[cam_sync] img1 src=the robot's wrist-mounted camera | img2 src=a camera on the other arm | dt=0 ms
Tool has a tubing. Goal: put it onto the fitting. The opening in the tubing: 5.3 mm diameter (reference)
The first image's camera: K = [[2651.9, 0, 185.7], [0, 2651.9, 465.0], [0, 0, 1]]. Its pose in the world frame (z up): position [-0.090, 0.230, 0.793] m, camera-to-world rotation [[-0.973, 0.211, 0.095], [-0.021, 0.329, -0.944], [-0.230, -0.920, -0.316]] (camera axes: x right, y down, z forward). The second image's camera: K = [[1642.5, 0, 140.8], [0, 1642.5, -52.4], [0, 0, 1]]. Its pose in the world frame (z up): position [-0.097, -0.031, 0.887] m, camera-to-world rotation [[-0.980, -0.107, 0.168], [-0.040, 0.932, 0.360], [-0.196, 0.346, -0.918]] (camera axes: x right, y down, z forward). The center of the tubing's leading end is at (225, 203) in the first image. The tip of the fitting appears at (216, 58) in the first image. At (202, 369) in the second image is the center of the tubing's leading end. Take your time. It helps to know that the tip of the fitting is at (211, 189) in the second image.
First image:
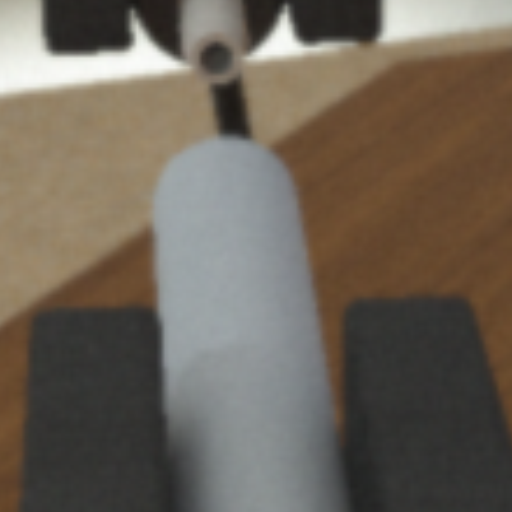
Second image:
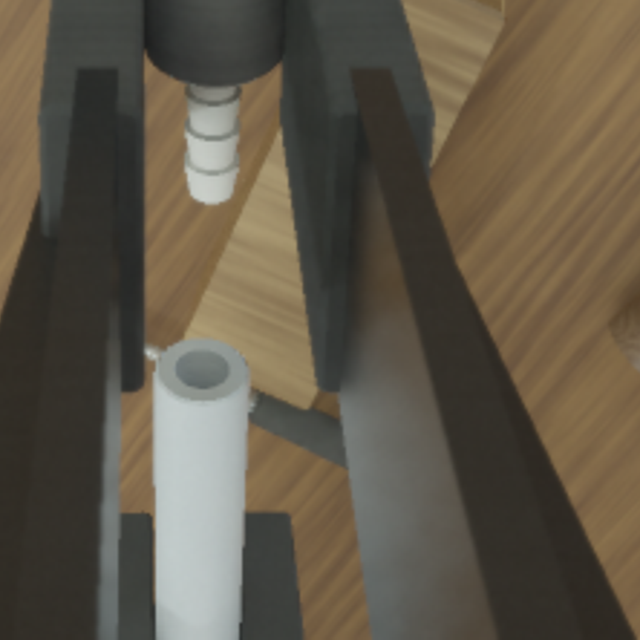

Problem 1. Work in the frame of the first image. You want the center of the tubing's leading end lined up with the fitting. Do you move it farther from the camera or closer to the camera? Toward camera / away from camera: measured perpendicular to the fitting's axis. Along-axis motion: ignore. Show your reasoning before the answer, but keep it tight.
The first image: leading end at (225, 203), fitting at (216, 58)
The second image: leading end at (202, 369), fitting at (211, 189)
Let g be the gap along the axis, d the offset away from the first image's camera, and s the offset to the right in the first image
s ≈ -0.6 mm
In the first image it looks 9.1 mm out along the axis: 0.32 g + 0.95 d = 9.1
In the second image it looks 17.2 mm out along the axis: 0.79 g - 0.61 d + 0.02 s = 17.2
Solving: g = 23.2 mm, d = 1.8 mm
Final answer: Closer
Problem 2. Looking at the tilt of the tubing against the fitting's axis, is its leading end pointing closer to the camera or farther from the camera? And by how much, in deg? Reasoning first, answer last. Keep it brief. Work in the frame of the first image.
Leading end at (225, 203)
30 mm back along its center line: (248, 410)
If it were straight, that would be at (248, 410)
The difference has a component of 0.0 px farther from the camera
At about 16.55 px/mm, that's 0.0 / 16.55 = 0.0 mm
Its back end leans asin(0.0 / 30) = 0° that way
Final answer: 0 degrees
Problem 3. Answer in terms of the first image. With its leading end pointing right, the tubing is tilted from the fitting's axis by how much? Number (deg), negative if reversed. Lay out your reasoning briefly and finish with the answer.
Leading end at (225, 203)
30 mm back along its center line: (248, 410)
If it were straight, that would be at (248, 410)
The difference has a component of 0.0 px right
At about 18.49 px/mm, that's 0.0 / 18.49 = 0.0 mm
Its back end leans asin(0.0 / 30) = 0° that way
Final answer: 0
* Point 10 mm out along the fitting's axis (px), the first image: (222, 106)
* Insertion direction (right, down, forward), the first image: [-0.03, -0.46, 0.89]
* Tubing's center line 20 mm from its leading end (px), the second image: (199, 513)
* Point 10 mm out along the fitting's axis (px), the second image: (209, 276)
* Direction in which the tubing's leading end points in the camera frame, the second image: [0.00, -0.87, -0.49]
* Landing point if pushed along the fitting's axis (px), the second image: (205, 177)
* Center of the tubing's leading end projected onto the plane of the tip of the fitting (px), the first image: (211, 82)
